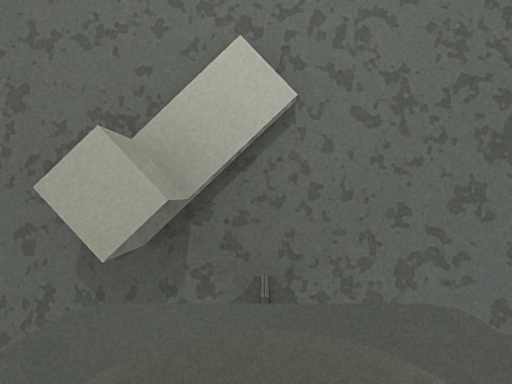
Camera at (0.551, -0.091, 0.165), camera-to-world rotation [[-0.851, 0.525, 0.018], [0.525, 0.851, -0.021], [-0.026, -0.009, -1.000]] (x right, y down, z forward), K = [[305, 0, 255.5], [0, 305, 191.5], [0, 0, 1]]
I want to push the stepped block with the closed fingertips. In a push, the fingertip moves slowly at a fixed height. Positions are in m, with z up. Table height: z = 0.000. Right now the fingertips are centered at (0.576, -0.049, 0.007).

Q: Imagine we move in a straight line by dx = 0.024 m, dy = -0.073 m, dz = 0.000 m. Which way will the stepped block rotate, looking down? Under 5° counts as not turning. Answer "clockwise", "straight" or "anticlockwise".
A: clockwise
